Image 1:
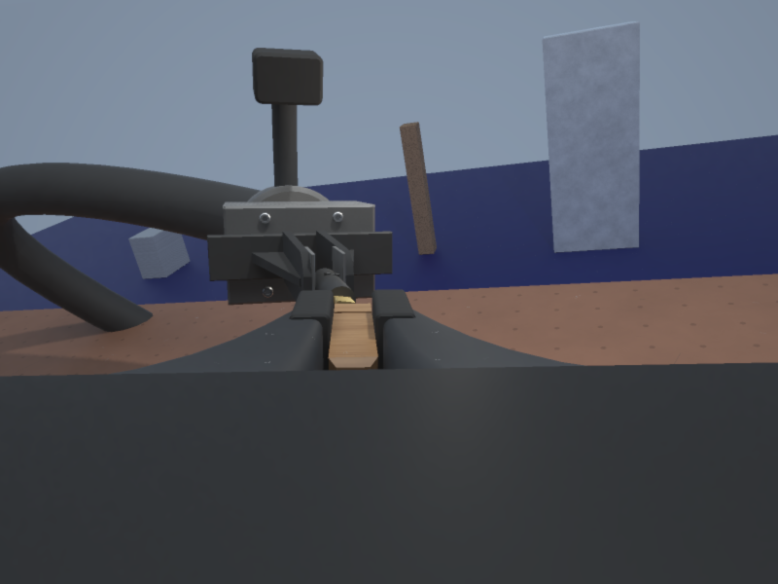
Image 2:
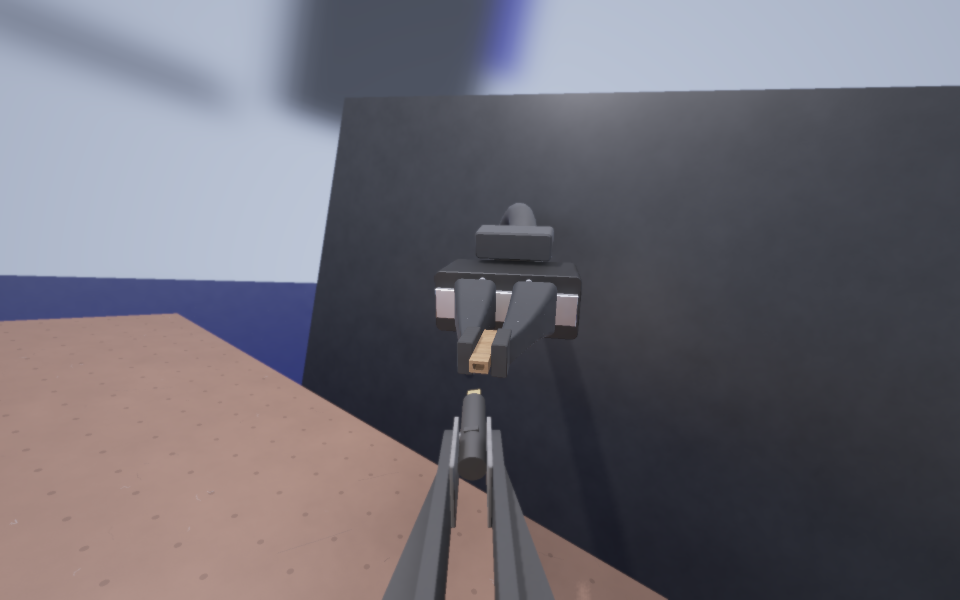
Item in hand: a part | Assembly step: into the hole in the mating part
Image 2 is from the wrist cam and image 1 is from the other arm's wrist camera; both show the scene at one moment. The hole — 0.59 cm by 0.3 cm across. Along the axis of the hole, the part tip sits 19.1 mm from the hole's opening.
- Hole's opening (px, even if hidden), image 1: (352, 315)
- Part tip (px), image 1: (345, 305)
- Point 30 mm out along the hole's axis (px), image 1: (352, 290)
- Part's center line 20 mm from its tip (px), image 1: (334, 292)
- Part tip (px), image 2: (474, 392)
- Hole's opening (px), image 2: (478, 367)
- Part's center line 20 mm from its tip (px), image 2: (473, 422)
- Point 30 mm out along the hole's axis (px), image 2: (463, 401)
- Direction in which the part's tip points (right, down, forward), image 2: [0.00, -0.30, 0.96]
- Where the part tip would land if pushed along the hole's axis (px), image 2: (482, 371)
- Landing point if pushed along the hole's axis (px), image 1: (344, 323)
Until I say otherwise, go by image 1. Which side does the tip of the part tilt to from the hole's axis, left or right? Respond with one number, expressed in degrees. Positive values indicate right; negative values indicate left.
+11
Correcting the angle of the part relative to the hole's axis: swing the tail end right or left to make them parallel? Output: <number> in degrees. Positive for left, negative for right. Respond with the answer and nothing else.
-11
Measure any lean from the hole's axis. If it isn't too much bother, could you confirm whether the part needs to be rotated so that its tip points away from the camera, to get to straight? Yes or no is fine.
Yes
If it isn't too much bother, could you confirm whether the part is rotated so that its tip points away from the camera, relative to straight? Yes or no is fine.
No
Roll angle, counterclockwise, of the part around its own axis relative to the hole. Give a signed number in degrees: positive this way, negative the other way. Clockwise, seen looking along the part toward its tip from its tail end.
+8
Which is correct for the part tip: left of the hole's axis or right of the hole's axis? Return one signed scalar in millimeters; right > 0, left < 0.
-2.0
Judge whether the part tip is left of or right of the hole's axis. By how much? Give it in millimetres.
2.0 mm left
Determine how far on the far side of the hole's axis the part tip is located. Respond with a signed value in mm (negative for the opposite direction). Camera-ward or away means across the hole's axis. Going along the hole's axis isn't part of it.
+2.1
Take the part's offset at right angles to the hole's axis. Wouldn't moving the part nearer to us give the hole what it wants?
Yes
